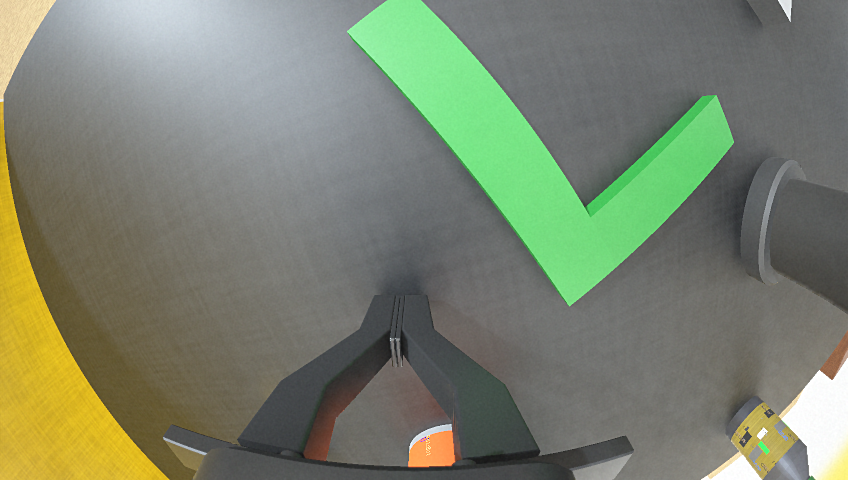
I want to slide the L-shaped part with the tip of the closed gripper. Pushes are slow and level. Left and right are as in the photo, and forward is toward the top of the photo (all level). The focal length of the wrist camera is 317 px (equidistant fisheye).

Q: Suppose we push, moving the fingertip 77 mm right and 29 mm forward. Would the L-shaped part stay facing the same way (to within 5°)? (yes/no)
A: no

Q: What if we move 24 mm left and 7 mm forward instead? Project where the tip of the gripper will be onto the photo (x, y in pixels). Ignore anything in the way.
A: [345, 293]
